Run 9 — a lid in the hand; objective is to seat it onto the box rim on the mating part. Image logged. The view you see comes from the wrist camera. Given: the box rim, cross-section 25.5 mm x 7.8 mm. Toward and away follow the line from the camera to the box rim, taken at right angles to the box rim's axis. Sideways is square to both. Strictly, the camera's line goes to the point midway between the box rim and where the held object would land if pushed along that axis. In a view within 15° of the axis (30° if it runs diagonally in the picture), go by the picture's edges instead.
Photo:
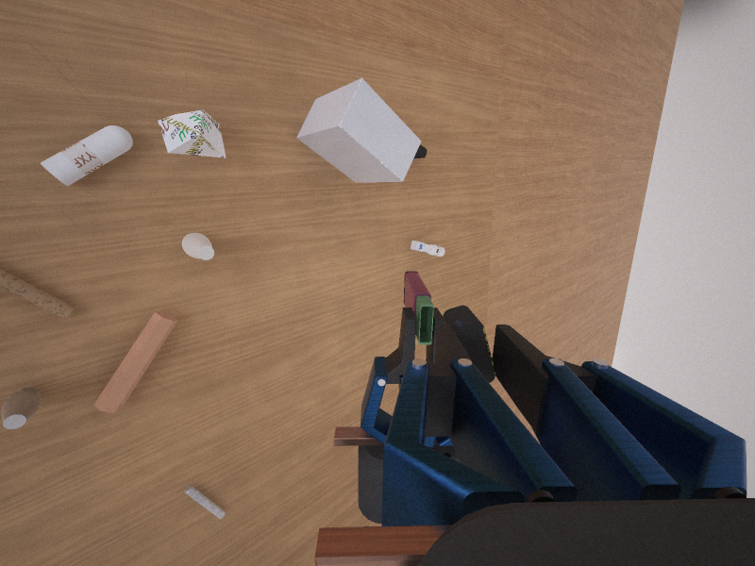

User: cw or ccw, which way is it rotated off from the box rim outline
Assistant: ccw
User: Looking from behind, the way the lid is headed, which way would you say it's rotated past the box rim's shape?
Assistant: Counterclockwise.
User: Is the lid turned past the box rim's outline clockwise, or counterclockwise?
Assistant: counterclockwise
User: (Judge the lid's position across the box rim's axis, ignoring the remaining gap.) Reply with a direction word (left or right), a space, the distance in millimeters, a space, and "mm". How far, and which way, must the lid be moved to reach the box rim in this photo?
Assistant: left 15 mm
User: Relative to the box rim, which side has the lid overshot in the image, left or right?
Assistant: Right
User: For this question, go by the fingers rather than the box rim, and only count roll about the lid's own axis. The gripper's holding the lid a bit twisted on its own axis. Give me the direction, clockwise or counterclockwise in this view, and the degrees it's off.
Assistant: Counterclockwise, 19°
